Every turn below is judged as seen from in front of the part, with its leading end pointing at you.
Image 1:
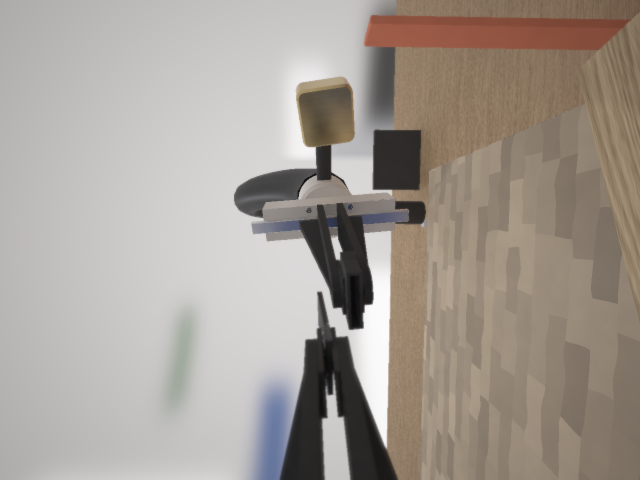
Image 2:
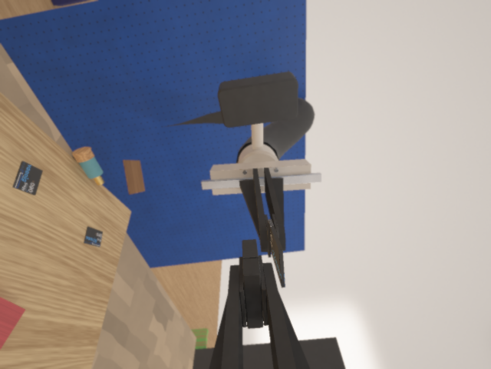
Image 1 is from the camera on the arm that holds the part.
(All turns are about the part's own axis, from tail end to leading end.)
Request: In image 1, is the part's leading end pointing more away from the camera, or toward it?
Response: away
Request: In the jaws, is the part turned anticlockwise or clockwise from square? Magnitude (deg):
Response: anticlockwise, 3 degrees
